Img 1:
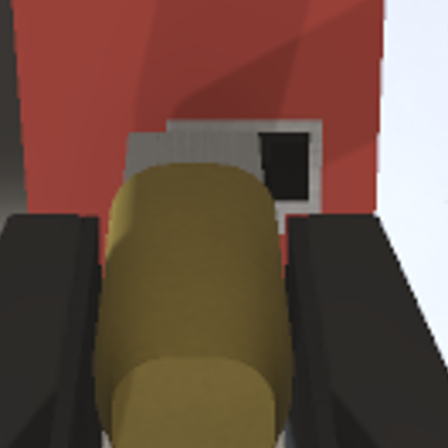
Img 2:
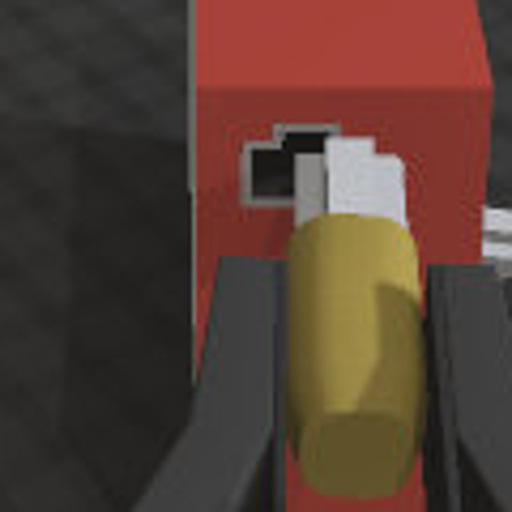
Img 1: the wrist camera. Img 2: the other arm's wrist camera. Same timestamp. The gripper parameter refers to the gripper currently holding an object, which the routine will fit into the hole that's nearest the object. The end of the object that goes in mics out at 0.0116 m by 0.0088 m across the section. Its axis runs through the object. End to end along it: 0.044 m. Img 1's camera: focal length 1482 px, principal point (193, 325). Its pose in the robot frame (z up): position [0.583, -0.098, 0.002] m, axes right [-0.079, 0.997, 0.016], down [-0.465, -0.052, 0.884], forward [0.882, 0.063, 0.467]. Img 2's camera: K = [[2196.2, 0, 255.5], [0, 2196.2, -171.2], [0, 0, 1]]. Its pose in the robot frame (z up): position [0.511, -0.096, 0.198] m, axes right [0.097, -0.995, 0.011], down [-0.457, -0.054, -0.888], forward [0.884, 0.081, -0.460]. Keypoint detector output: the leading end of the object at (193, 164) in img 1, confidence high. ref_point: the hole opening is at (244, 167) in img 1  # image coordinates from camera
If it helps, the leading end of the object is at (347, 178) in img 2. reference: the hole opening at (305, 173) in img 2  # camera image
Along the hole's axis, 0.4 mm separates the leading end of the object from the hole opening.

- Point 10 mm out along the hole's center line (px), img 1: (243, 210)
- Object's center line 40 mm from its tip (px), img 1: (193, 396)
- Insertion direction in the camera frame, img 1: [0.04, -0.47, 0.88]
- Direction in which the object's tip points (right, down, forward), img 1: [0.00, -0.49, 0.87]
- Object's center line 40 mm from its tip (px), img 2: (356, 428)
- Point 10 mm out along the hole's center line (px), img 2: (309, 230)
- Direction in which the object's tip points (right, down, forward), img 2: [0.02, -0.44, 0.90]
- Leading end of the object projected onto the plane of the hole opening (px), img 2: (347, 176)
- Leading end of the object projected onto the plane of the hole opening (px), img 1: (193, 162)
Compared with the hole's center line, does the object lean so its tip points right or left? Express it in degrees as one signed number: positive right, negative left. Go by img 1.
-2
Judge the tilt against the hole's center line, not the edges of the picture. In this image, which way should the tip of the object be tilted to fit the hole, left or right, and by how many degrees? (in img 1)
Right, 2 degrees
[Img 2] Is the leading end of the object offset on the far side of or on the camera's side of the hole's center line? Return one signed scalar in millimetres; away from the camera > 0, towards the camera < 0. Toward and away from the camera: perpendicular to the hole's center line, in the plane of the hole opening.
0.8
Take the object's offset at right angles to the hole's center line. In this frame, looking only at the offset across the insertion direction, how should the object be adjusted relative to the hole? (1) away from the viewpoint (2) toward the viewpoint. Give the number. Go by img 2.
2
